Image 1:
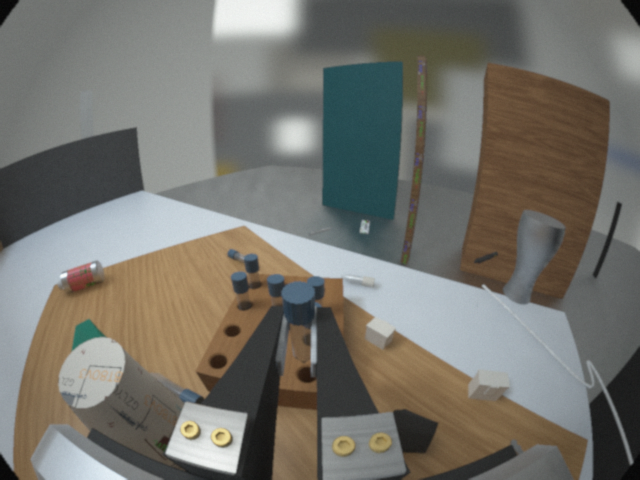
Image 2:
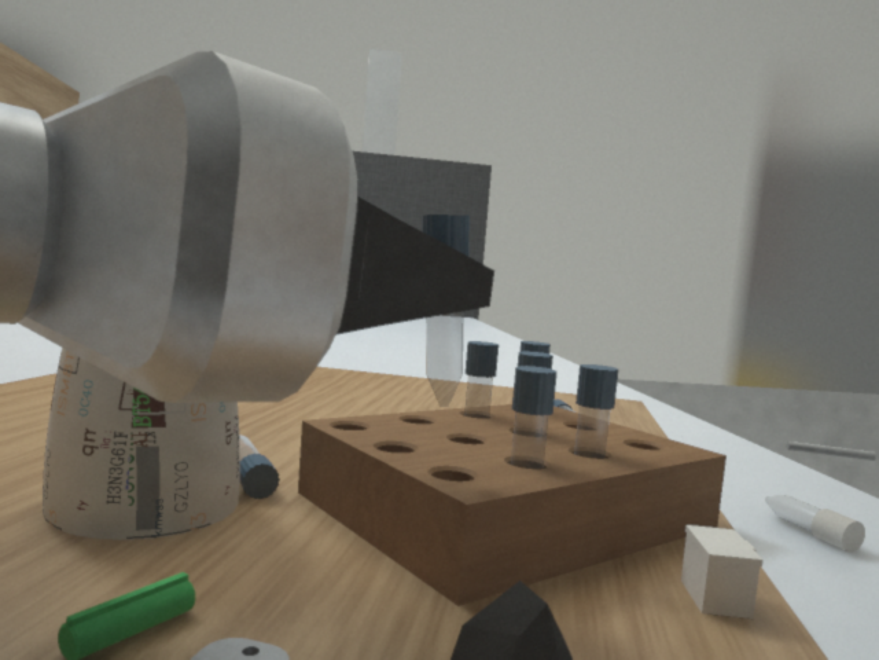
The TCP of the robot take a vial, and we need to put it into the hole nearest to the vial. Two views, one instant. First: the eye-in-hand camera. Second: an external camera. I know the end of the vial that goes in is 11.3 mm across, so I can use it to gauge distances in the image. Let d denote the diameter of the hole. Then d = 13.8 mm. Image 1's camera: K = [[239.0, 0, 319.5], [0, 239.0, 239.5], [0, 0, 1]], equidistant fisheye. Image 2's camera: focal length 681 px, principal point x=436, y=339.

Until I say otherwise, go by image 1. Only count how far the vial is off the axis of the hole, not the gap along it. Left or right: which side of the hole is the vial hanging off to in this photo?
left

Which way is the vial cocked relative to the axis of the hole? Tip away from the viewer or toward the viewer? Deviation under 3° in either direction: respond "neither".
away

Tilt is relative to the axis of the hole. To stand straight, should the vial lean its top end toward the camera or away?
away

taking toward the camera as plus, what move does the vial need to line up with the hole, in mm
-4.8 mm

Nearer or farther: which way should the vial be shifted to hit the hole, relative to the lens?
Farther
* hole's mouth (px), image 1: x=307, y=373
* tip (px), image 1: x=303, y=361
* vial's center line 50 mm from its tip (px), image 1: x=299, y=304
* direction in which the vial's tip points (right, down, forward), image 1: [0.00, 0.86, 0.51]
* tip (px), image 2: x=444, y=405
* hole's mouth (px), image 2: x=453, y=473
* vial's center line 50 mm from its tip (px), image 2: x=445, y=241
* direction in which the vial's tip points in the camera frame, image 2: [-0.01, 0.99, 0.17]
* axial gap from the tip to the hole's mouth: 21.7 mm
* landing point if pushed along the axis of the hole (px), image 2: x=438, y=474
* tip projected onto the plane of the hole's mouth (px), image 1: x=305, y=379

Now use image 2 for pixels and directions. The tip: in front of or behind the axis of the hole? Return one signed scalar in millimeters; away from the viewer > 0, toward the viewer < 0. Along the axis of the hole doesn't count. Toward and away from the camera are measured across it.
-2.4

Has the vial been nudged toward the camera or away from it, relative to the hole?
Toward it
